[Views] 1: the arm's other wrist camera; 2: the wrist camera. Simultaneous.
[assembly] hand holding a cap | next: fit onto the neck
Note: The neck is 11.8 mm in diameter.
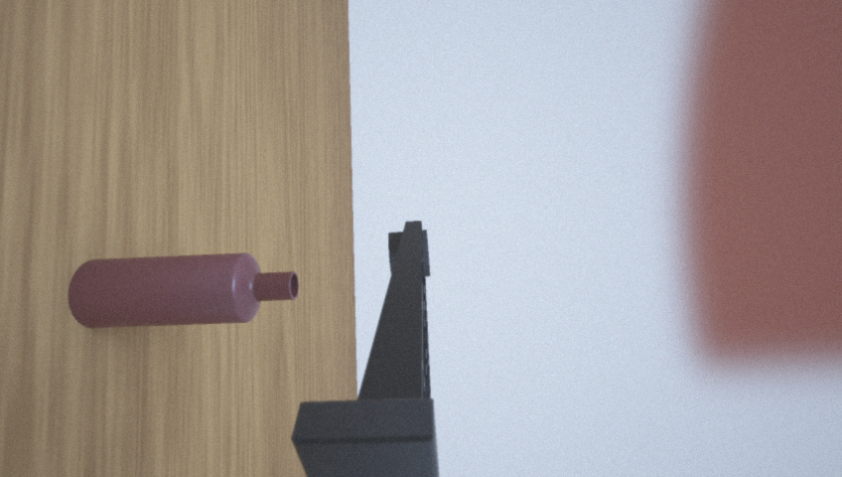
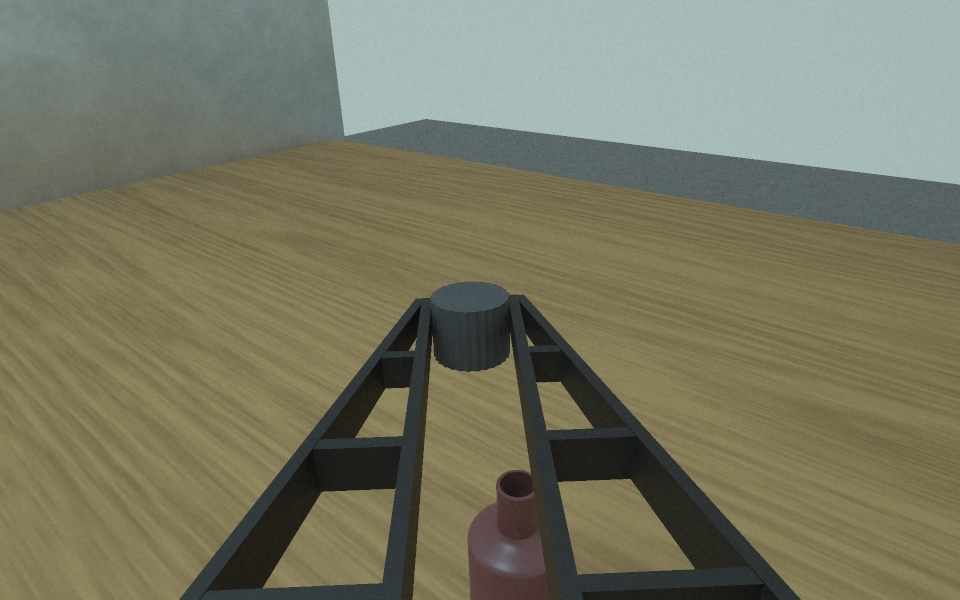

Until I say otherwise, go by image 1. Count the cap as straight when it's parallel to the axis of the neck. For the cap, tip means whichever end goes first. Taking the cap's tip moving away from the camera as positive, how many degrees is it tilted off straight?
-2°
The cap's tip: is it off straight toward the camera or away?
Toward, by 2°.
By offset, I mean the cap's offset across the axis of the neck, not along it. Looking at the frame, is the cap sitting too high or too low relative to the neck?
Too high
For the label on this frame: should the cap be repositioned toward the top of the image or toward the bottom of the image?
Bottom
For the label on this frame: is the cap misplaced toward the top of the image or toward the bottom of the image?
Top
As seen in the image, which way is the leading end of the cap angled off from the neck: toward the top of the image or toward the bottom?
bottom
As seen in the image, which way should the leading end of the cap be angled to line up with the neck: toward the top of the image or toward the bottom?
top
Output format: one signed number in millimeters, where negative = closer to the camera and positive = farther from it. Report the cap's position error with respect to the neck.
-4.8
